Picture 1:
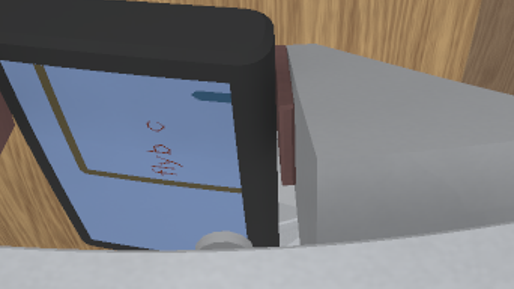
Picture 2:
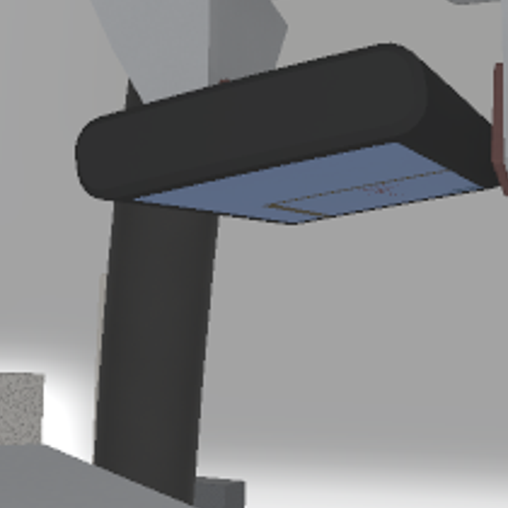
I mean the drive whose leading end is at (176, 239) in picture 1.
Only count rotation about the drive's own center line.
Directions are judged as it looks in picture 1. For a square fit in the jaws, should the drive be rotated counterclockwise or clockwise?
counterclockwise

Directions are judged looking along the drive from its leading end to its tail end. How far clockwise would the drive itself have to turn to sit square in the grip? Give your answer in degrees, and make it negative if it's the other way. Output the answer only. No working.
10

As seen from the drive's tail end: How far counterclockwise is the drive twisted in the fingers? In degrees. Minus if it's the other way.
-10
